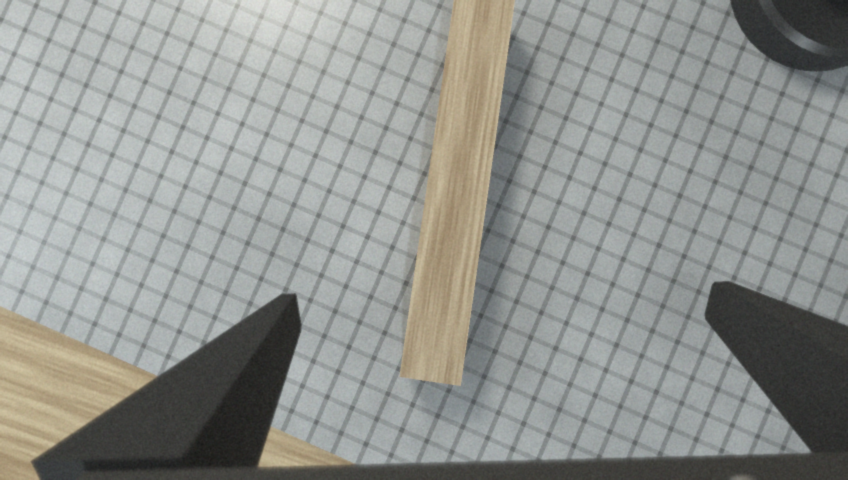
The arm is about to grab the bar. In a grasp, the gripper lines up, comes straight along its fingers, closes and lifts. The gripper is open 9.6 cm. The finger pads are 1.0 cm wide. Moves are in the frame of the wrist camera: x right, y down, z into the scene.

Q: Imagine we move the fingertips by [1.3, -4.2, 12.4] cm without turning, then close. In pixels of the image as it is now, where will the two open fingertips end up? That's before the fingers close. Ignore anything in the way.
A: [391, 189] and [581, 183]

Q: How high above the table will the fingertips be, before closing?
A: 0.9 cm

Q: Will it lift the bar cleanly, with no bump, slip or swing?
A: Yes.

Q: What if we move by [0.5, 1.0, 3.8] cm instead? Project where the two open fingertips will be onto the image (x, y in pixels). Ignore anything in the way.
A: [345, 324] and [648, 316]

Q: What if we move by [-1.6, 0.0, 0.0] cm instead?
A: [229, 310] and [637, 299]
